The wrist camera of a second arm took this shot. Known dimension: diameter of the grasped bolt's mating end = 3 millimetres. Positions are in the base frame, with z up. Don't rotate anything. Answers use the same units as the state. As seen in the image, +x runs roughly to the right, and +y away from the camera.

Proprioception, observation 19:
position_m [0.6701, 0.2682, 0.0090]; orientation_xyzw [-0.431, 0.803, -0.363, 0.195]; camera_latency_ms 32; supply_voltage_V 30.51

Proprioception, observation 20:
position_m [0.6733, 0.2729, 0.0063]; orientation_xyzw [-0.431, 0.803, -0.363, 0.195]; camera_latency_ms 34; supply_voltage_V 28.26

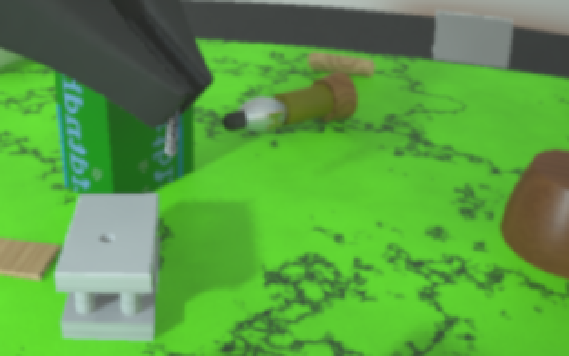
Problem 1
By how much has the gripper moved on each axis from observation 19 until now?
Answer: [0.0032, 0.0047, -0.0027]

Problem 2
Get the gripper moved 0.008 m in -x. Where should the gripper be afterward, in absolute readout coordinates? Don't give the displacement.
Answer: [0.6653, 0.2729, 0.0063]

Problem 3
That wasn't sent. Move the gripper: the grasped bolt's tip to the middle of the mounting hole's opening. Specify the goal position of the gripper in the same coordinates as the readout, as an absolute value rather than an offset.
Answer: [0.6575, 0.2536, -0.0083]
